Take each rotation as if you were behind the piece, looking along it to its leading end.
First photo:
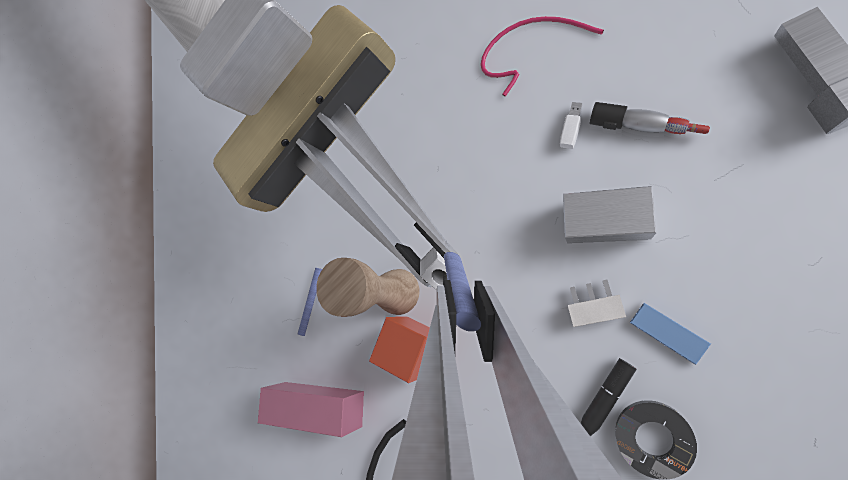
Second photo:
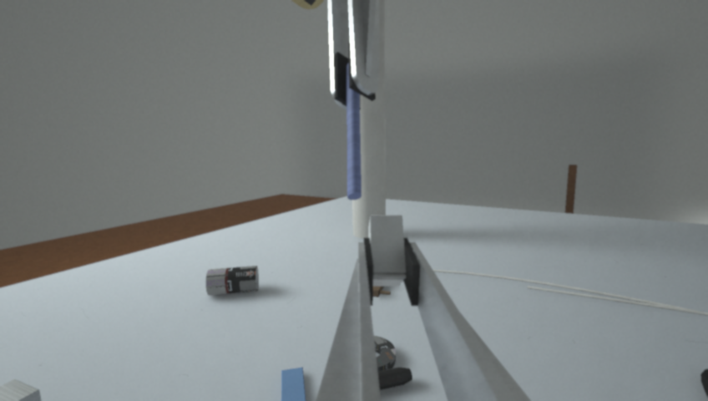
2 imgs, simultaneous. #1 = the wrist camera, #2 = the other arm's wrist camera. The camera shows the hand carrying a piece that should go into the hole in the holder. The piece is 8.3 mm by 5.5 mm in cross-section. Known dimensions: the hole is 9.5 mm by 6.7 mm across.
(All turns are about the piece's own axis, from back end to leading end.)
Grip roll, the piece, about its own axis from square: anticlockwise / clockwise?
Clockwise
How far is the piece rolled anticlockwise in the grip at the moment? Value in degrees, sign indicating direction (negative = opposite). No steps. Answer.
-24.4
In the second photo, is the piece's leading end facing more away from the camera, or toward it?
Toward
